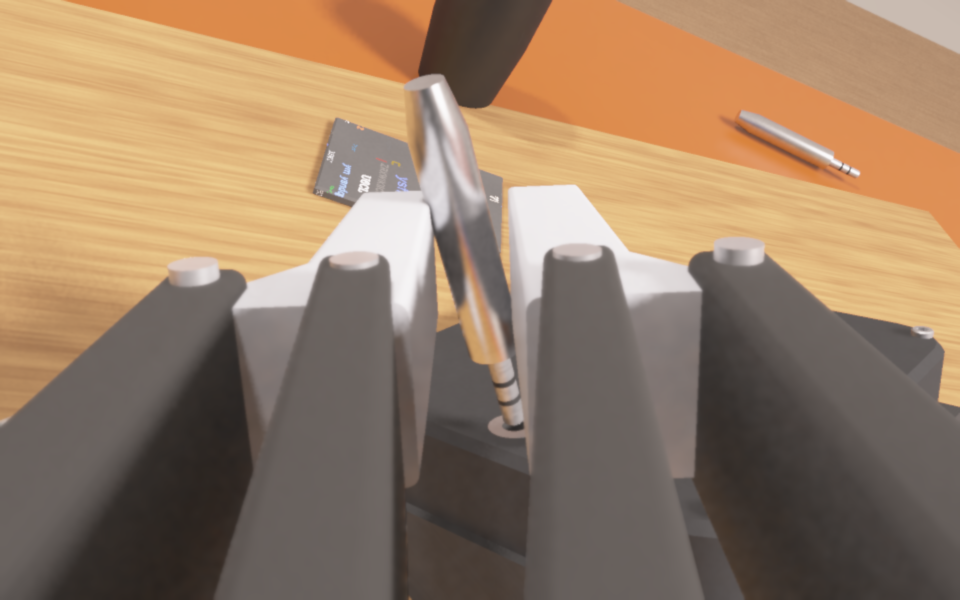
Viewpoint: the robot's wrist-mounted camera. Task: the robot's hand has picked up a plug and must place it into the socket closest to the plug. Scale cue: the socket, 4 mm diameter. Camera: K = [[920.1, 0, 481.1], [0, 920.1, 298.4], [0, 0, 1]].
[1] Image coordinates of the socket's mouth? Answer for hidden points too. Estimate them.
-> (514,425)
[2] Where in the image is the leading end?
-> (514,420)
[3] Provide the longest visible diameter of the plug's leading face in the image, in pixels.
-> 16 px
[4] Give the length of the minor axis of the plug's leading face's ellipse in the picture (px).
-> 10 px
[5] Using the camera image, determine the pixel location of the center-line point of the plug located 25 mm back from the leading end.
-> (478,284)
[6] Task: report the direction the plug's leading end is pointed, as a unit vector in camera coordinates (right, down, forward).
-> [0.22, 0.83, 0.50]
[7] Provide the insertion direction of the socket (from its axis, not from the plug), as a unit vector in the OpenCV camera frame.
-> [0.04, 0.95, 0.32]
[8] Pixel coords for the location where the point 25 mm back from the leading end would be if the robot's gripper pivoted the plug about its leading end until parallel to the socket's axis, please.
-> (510,266)
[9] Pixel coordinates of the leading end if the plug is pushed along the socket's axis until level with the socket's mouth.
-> (515,437)
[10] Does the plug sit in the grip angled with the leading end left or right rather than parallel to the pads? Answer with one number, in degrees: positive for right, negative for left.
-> 11
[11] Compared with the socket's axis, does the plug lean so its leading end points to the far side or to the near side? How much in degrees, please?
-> far side, 12 degrees
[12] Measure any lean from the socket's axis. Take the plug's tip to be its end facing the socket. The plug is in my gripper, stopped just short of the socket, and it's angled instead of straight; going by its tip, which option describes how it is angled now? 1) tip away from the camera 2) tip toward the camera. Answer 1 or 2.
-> 1
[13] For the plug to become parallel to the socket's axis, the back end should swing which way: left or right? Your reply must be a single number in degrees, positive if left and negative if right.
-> -11
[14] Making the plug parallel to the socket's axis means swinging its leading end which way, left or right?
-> left
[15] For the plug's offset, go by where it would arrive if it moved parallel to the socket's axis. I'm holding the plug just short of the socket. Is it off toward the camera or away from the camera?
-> It's off toward the camera.
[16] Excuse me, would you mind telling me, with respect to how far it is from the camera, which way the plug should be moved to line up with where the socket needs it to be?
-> Farther from the camera
